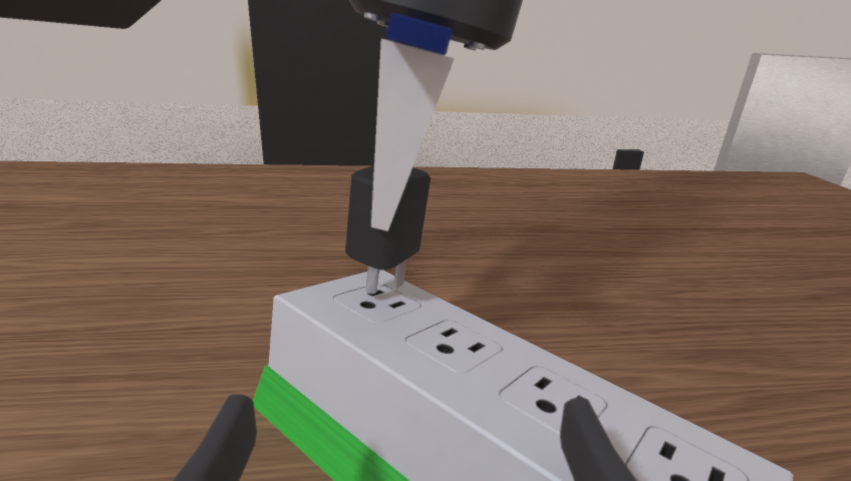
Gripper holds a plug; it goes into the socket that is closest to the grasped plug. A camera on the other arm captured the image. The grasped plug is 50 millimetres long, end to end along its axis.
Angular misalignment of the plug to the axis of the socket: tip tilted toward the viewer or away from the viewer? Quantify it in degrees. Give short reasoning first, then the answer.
If it were straight, the plug would be seen about 66° from end-on
It's seen about 59° from end-on
Its rear end leans 66 - 59 = 7° toward the viewer, so its tip points away from the viewer
Answer: away, 7°

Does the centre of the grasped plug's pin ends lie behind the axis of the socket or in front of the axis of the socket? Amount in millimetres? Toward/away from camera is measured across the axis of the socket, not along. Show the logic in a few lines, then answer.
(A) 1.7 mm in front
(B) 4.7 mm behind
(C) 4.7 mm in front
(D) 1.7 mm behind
Tip at [379, 285], socket at [378, 301]
Gap along the axis ≈ 5.0 mm
Pushed straight in, it lands at [377, 296]
Its miss has a component of 4.8 px away from the viewer
Scale that way ≈ 1.03 px/mm
Offset = 4.8 / 1.03 = 4.7 mm
Answer: B

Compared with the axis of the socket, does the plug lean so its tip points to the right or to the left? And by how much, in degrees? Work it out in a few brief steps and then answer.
Tip at [379, 285]
20 mm back along its center line: [384, 243]
If it were straight, that would be at [385, 241]
The difference has a component of 1.2 px to the left
At about 2.47 px/mm, that's 1.2 / 2.47 = 0.5 mm
Its rear end leans asin(0.5 / 20) = 1° that way, so its tip points to the right
Answer: right, 1°

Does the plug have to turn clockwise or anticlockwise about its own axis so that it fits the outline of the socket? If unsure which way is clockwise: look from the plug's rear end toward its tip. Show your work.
Across its tip, its midline runs from [365, 279] to [393, 292]
Matched to the socket, that would run from [367, 278] to [391, 293]
So it's rolled about 11° anticlockwise
Answer: clockwise

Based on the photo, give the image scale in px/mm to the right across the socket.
2.4

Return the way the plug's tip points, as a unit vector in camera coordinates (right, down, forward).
[-0.14, 0.90, 0.42]

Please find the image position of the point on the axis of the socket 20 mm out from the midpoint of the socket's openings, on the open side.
[384, 256]

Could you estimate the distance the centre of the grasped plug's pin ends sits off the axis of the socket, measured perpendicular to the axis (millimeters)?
4.7 mm
